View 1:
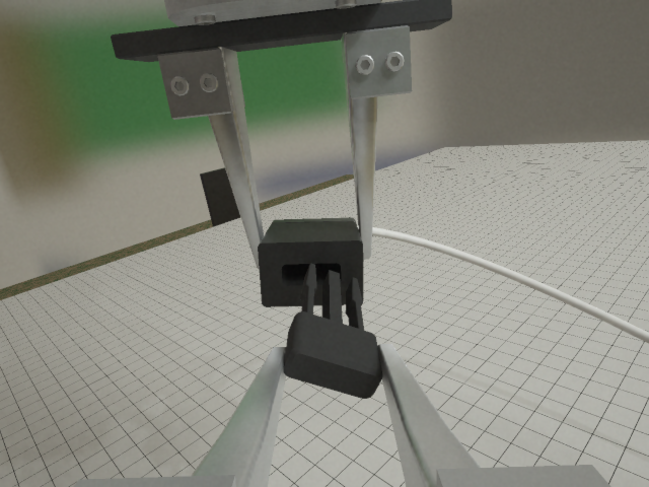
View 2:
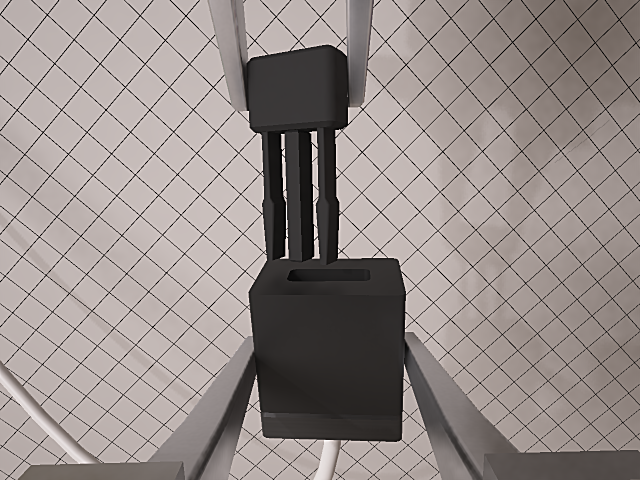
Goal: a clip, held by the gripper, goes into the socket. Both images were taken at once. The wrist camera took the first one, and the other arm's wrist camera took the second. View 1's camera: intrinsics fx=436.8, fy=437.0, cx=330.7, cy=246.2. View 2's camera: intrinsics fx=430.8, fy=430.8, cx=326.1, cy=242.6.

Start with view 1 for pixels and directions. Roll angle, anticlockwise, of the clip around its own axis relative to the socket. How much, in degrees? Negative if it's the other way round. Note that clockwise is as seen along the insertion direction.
-22
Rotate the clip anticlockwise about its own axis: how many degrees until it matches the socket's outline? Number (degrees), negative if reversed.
22
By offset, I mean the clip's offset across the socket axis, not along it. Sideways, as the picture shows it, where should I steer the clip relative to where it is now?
Further left
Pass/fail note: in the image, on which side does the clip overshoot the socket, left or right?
Right
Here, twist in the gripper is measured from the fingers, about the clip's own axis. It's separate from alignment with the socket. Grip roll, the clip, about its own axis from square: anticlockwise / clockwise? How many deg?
22° clockwise
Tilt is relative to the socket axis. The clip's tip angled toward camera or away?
toward
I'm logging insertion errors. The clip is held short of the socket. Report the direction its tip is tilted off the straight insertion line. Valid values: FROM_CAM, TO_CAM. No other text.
TO_CAM
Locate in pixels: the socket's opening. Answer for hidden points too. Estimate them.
[311, 274]
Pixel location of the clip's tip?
[330, 278]
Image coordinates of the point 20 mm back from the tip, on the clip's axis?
[331, 316]
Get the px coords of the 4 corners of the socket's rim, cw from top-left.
[281, 264], [340, 262], [341, 284], [282, 286]
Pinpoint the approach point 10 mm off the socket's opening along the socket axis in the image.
[310, 285]
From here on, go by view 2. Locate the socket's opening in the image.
[329, 274]
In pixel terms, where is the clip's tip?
[301, 260]
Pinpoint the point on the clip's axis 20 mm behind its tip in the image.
[299, 167]
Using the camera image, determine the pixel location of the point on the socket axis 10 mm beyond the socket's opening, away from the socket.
[327, 231]
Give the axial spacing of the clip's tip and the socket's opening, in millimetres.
3.4
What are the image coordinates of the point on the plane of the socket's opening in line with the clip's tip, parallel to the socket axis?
[302, 274]
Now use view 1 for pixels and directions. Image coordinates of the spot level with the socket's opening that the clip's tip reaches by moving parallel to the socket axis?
[330, 275]
